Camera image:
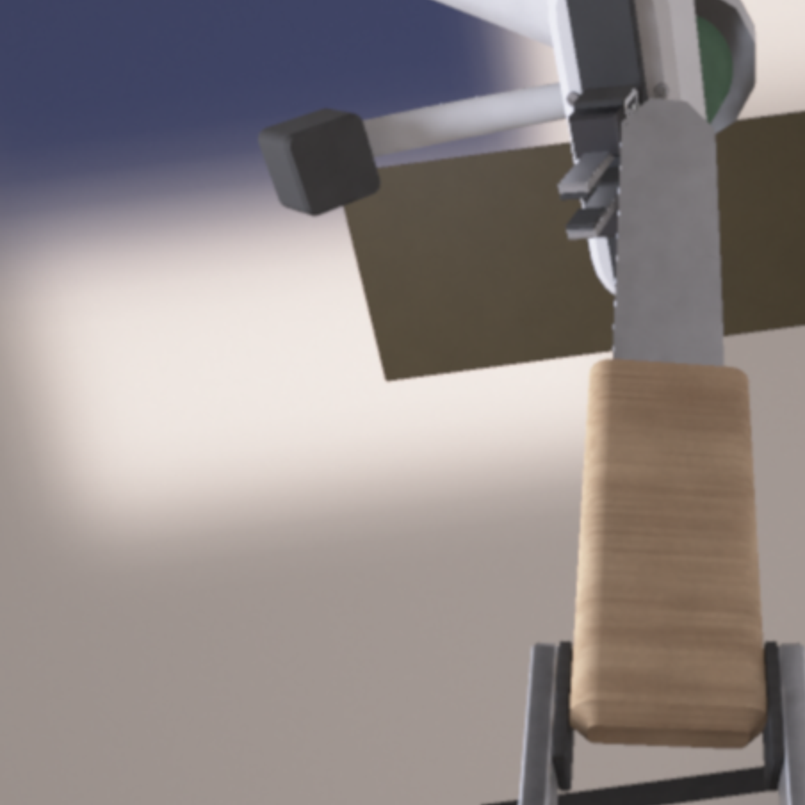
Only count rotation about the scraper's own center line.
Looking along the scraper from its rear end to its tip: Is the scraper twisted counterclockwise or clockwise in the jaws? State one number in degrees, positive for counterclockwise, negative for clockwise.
-5

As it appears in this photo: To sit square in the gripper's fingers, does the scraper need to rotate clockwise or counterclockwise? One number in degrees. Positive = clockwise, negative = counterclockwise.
-5

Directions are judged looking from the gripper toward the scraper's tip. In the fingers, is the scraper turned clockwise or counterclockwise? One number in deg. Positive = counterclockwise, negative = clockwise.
-5
